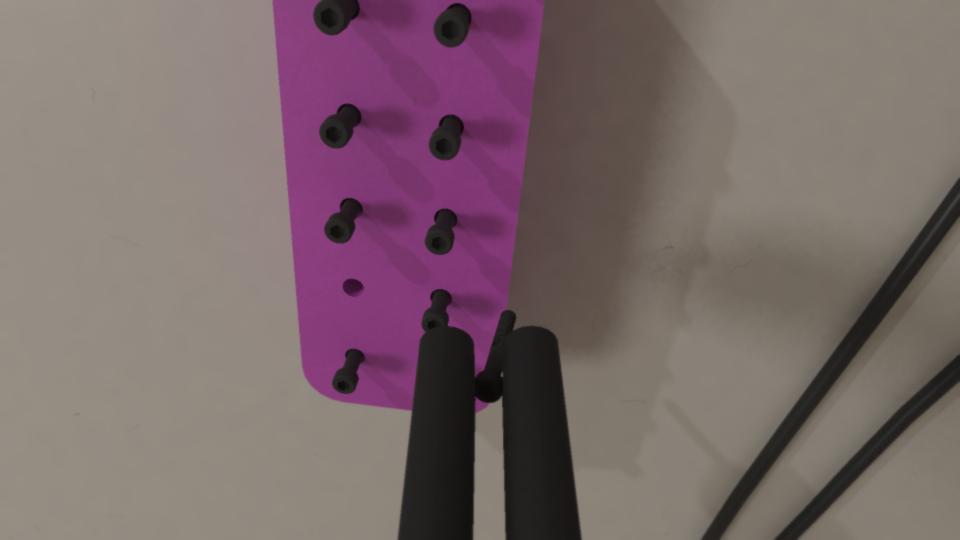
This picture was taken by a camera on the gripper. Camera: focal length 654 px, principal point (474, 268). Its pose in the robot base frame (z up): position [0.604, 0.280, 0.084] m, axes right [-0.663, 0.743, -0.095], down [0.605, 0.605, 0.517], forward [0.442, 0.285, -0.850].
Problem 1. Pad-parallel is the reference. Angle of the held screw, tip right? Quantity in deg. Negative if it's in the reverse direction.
10
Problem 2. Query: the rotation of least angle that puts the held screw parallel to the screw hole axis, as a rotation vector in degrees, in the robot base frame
[-7, 0, 0]
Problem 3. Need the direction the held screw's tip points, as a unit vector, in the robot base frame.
[0.00, 0.13, -0.99]
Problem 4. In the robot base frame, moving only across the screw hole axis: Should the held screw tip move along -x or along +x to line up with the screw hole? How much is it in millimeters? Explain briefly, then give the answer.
Move right ≈ -29.1 mm, along [-0.46, 0.89, 0.00]
Move farther from the camera ≈ 4.1 mm, along [0.89, 0.46, 0.00]
x: -29.1 × -0.46 + 4.1 × 0.89 = 17.0 mm
Answer: 17.0 mm +x
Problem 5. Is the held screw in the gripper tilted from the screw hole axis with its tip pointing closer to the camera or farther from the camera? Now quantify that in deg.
3° farther
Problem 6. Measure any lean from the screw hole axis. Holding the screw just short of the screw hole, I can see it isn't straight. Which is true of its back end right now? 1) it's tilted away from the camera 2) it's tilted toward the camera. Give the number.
2
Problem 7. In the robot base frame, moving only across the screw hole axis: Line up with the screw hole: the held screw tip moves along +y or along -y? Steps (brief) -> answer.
Move right ≈ -29.1 mm, along [-0.46, 0.89, 0.00]
Move farther from the camera ≈ 4.1 mm, along [0.89, 0.46, 0.00]
y: -29.1 × 0.89 + 4.1 × 0.46 = -24.0 mm
Answer: -y
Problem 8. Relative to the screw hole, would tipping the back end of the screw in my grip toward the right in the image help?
Yes
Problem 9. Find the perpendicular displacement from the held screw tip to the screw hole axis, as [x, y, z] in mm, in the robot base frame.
[16.9, -24.0, 0.0]
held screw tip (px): (508, 316)
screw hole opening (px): (353, 287)
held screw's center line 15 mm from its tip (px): (495, 362)
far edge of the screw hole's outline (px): (351, 296)
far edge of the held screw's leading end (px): (506, 322)
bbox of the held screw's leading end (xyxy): [500, 309, 516, 323]
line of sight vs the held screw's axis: 31°
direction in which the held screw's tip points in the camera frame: [0.19, -0.44, 0.88]
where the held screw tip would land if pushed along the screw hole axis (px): (509, 310)
